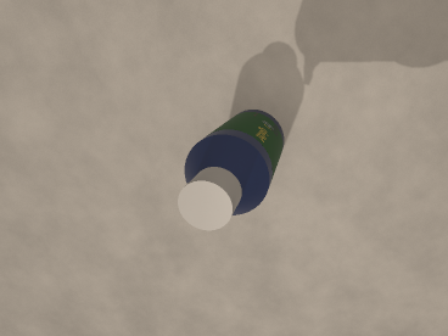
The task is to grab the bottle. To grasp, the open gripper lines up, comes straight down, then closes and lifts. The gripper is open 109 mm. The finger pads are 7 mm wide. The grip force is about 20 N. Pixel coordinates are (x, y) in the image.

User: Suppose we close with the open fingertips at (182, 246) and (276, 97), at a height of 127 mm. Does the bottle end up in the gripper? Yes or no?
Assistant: Yes
